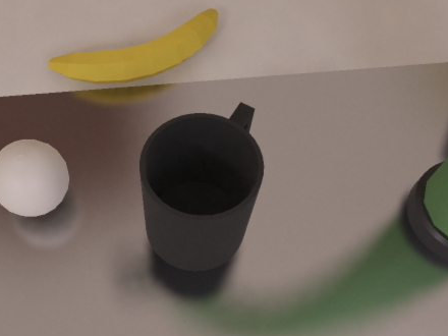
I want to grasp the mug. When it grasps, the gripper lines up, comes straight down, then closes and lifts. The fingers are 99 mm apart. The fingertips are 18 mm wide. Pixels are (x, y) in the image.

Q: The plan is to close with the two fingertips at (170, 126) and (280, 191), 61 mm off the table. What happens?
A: It's held firmly, and lifts cleanly.
